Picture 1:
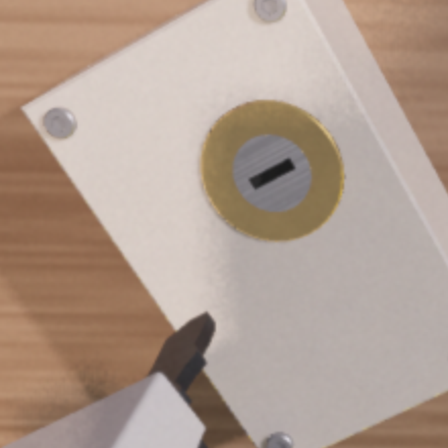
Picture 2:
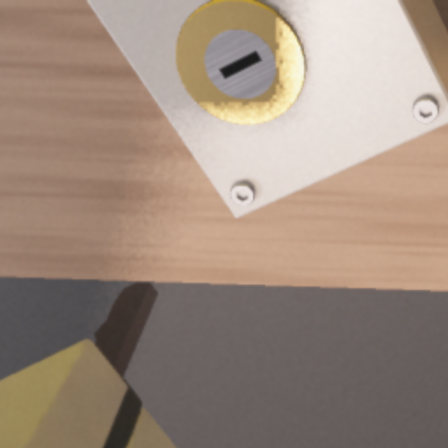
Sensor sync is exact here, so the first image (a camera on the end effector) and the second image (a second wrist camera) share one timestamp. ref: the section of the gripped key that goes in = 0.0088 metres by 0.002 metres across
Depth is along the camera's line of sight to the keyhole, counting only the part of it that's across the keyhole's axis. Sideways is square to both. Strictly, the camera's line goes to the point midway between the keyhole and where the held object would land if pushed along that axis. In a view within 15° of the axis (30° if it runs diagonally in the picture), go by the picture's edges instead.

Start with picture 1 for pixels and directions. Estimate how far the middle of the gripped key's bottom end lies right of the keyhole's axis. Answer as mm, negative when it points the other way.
2.5

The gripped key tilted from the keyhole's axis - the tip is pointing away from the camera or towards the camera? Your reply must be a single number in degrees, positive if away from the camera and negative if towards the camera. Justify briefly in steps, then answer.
If it were straight, the gripped key would be seen about 26° from end-on
It's seen about 32° from end-on
Its rear end leans 32 - 26 = 6° away from the camera, so its tip points towards the camera
=> -6

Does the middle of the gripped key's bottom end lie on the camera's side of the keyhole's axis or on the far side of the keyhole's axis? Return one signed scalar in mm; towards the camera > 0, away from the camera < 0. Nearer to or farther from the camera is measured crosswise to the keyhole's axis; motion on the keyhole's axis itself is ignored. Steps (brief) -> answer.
Picture 1: tip at [203, 320], keyhole at [272, 173]
Picture 2: tip at [134, 290], keyhole at [240, 64]
Let g be the gap along the axis, d the offset away from picture 1's camera, and s the offset to the right in picture 1
s ≈ 2.5 mm
In picture 1 it looks 21.0 mm out along the axis: 0.32 g + 0.95 d - 0.02 s = 21.0
In picture 2 it looks 36.7 mm out along the axis: 0.42 g - 0.89 d - 0.16 s = 36.7
Solving: g = 78.9 mm, d = -4.4 mm
=> 4.4

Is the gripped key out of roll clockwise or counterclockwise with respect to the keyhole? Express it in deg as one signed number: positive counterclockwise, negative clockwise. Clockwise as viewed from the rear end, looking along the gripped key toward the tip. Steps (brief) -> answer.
Across its tip, its midline runs from [198, 314] to [208, 326]
Matched to the keyhole, that would run from [199, 314] to [208, 326]
So it's rolled about 1° counterclockwise
=> 1
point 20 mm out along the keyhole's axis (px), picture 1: [252, 205]
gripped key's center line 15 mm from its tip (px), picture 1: [175, 380]
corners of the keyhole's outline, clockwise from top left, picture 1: [247, 179], [289, 157], [296, 168], [254, 190]
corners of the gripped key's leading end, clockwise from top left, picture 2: [123, 288], [138, 281], [145, 292], [131, 299]
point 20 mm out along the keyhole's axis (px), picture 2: [225, 106]
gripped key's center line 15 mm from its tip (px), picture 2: [111, 341]
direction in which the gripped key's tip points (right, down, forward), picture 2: [0.02, -0.57, 0.82]
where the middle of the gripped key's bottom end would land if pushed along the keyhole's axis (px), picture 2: [219, 75]
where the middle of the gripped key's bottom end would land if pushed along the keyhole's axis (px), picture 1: [295, 161]
